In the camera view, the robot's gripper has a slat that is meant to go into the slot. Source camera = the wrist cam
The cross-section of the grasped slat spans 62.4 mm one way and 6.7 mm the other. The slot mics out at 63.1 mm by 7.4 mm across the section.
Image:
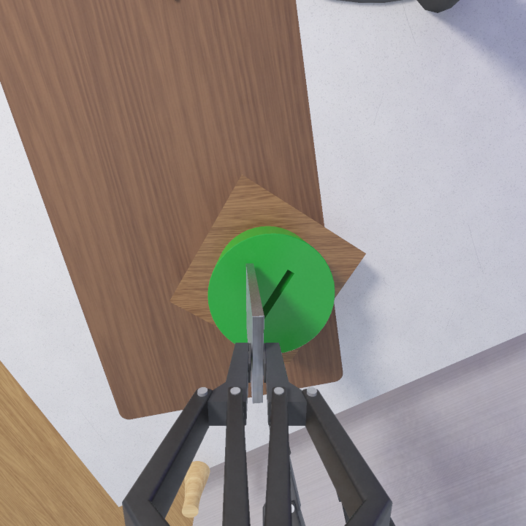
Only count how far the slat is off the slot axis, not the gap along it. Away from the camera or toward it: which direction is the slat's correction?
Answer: Away from the camera.
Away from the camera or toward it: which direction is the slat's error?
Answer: Toward the camera.
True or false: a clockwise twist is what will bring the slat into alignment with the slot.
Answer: True
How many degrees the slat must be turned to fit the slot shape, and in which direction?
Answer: 31° clockwise
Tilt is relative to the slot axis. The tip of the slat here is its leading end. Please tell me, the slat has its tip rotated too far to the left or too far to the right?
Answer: Too far to the left.
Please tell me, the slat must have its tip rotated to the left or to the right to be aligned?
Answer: To the right.
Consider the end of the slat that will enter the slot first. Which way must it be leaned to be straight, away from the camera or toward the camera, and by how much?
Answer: Away from the camera, 6°
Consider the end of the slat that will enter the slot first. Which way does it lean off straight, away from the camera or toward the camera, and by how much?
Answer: Toward the camera, 6°
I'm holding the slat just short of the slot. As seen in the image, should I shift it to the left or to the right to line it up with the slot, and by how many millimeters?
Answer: To the right, 20.5 mm
